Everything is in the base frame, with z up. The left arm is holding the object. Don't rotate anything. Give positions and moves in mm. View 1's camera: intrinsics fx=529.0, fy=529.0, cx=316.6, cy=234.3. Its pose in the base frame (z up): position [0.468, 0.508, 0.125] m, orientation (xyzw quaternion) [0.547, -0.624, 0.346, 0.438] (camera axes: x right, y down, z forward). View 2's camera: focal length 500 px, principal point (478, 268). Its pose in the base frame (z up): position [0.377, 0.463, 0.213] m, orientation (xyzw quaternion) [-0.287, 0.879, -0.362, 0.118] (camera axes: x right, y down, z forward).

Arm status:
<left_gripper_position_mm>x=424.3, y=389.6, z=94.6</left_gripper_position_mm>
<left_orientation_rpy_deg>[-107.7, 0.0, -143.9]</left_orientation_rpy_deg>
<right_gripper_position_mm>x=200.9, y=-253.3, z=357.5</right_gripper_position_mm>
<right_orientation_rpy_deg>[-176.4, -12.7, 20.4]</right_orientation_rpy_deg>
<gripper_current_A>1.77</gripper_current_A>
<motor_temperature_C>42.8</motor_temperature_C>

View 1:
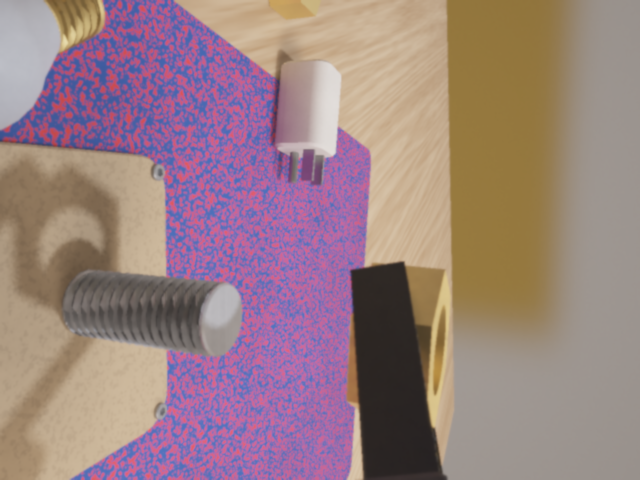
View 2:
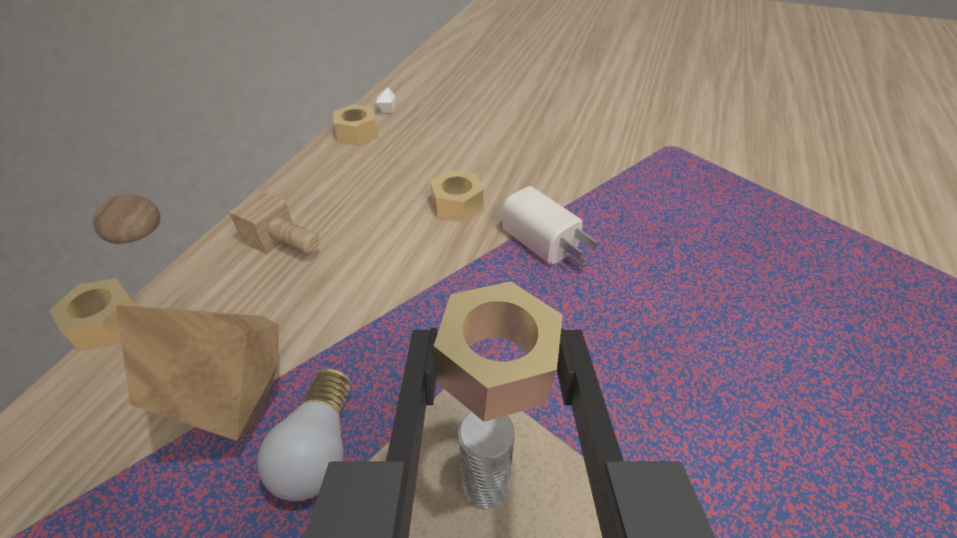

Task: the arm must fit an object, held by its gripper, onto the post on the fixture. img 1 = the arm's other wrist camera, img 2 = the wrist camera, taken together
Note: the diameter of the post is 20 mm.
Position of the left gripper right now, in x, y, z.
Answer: x=424.3, y=389.6, z=94.6
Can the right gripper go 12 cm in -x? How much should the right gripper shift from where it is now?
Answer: x=-120.0, y=0.0, z=0.0
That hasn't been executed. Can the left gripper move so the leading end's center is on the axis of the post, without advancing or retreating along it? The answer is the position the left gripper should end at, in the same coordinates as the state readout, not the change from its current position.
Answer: x=425.5, y=391.7, z=94.6
